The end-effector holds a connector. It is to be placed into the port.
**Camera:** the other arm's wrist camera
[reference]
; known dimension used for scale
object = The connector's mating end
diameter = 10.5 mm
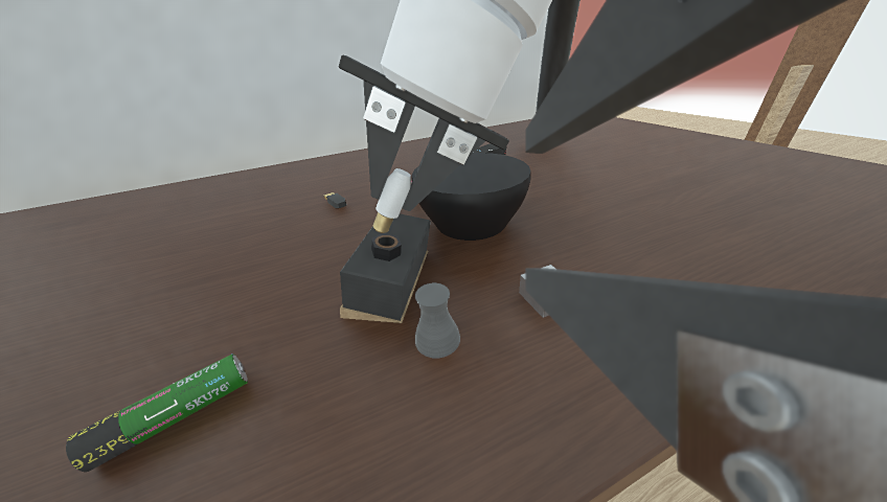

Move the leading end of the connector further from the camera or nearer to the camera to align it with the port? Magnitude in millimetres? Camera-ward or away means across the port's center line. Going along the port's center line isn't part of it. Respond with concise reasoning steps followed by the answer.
Tip at [379, 229], port at [386, 241]
Gap along the axis ≈ 6.5 mm
Pushed straight in, it lands at [379, 238]
Its miss has a component of 3.1 px further from the camera
Scale that way ≈ 0.86 px/mm
Offset = 3.1 / 0.86 = 3.6 mm
Answer: nearer, 3.6 mm
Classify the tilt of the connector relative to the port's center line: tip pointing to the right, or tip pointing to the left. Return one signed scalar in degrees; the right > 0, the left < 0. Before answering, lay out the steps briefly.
Tip at [379, 229]
30 mm back along its center line: [396, 189]
If it were straight, that would be at [380, 187]
The difference has a component of 15.4 px to the right
At about 1.69 px/mm, that's 15.4 / 1.69 = 9.1 mm
Its tail end leans asin(9.1 / 30) = 18° that way, so its tip points to the left
Answer: -18
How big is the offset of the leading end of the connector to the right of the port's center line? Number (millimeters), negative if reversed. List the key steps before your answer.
Tip at [379, 229], port at [386, 241]
Gap along the axis ≈ 6.5 mm
Pushed straight in, it lands at [379, 238]
Its miss has a component of 6.9 px to the left
Scale that way ≈ 1.54 px/mm
Offset = 6.9 / 1.54 = 4.5 mm
Answer: -4.5
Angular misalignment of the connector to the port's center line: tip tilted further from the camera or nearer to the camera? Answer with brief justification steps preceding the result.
If it were straight, the connector would be seen about 57° from end-on
It's seen about 62° from end-on
Its tail end leans 62 - 57 = 5° further from the camera, so its tip points nearer to the camera
Answer: nearer
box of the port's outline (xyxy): [378, 236, 394, 246]
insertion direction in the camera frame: [-0.14, 0.80, 0.59]
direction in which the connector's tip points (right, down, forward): [-0.42, 0.79, 0.44]
